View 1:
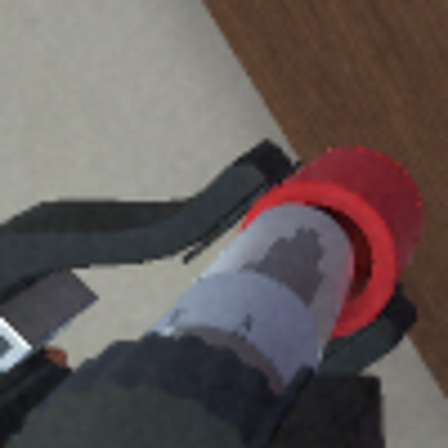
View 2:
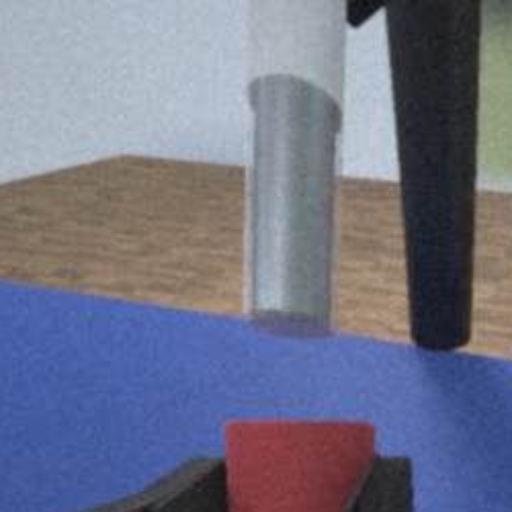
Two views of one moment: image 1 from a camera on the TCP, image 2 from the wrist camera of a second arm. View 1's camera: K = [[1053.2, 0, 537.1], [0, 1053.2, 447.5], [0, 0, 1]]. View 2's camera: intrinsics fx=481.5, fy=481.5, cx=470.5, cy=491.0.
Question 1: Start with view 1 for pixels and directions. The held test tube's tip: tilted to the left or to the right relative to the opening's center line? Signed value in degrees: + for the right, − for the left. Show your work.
Tip at [297, 259]
50 mm back along its center line: [224, 373]
If it were straight, that would be at [191, 372]
The difference has a component of 32.7 px to the right
At about 9.6 px/mm, that's 32.7 / 9.6 = 3.4 mm
Its tail end leans asin(3.4 / 50) = 4° that way, so its tip points to the left
=> -4

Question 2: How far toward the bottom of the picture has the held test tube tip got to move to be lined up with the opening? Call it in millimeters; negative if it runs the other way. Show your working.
Tip at [297, 259], opening at [316, 261]
Gap along the axis ≈ 18.0 mm
Pushed straight in, it lands at [321, 234]
Its miss has a component of 27.7 px toward the top of the picture
Scale that way ≈ 6.08 px/mm
Offset = 27.7 / 6.08 = 4.6 mm
=> 4.6
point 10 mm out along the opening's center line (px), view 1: [303, 276]
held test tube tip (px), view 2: [291, 328]
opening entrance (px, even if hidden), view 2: [303, 422]
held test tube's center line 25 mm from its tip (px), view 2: [294, 193]
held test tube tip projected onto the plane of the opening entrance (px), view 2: [295, 423]
